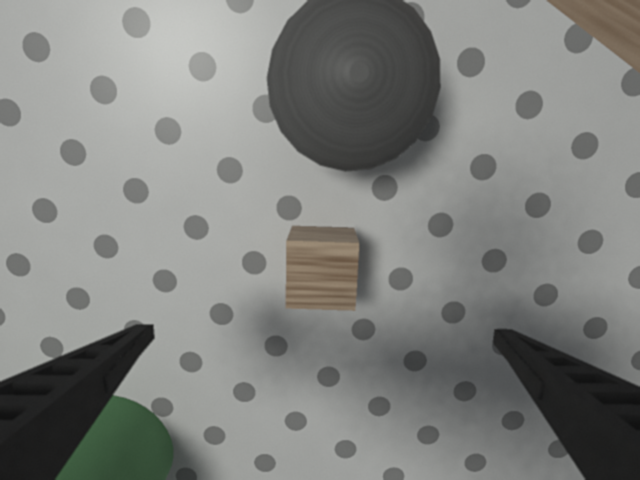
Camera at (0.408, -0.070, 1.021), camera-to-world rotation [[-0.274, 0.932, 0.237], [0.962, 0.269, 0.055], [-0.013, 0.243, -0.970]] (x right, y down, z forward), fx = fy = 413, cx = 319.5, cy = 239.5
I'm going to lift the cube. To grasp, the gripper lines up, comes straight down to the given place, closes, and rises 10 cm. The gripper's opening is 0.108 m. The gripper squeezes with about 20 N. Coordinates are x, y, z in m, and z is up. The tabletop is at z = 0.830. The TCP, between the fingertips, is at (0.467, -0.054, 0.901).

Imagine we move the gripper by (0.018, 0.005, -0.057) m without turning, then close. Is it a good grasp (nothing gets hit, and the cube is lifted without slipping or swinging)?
No.
